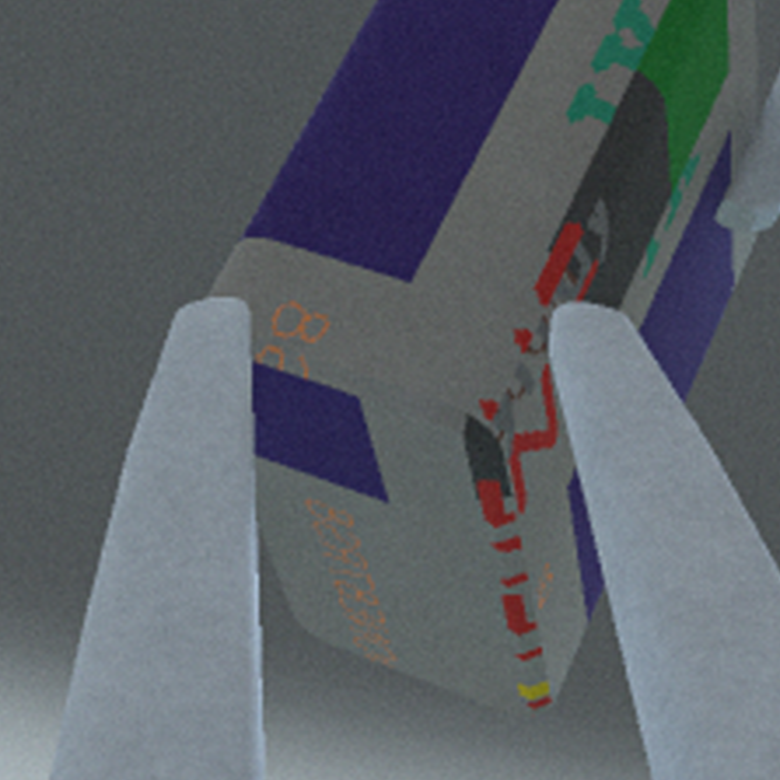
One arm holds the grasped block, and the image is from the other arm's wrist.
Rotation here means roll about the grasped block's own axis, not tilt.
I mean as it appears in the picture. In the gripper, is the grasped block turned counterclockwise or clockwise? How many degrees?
14 degrees counterclockwise
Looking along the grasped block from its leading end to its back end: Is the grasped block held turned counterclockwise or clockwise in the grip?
counterclockwise
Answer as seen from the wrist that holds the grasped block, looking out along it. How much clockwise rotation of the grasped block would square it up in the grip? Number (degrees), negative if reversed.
-14
